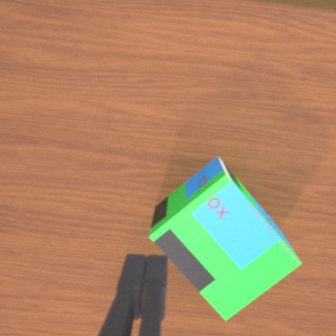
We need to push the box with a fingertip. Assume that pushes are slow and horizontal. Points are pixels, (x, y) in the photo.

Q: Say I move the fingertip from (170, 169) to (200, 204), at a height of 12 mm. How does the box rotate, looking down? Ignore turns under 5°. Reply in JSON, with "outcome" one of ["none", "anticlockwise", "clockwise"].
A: {"outcome": "none"}
